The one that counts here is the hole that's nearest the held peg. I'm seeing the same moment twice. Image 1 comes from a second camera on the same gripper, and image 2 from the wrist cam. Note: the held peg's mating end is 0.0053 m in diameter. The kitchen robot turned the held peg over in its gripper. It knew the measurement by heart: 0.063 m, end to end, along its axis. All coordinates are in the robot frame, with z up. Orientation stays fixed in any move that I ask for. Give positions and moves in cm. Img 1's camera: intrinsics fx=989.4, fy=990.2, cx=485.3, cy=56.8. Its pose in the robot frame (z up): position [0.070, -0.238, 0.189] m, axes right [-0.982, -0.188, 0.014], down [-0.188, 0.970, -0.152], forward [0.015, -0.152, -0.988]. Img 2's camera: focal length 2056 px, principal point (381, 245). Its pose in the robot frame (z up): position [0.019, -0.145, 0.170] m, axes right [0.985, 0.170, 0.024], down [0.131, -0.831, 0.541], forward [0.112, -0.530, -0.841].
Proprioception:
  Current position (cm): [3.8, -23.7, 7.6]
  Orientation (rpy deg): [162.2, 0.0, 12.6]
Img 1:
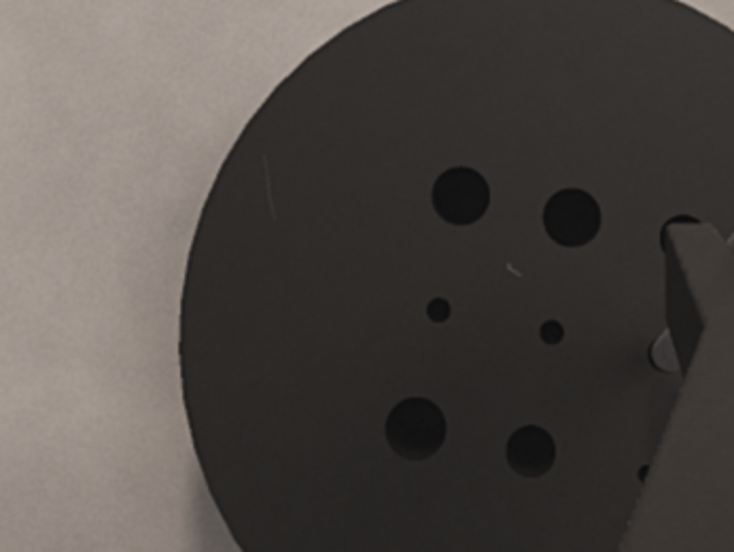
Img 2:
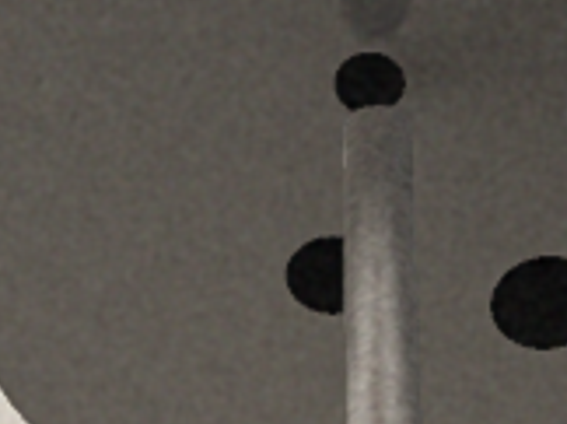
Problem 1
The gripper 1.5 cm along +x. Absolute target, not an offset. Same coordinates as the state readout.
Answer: [5.3, -23.7, 7.6]
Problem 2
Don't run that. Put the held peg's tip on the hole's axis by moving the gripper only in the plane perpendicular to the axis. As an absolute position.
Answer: [3.7, -23.6, 7.6]
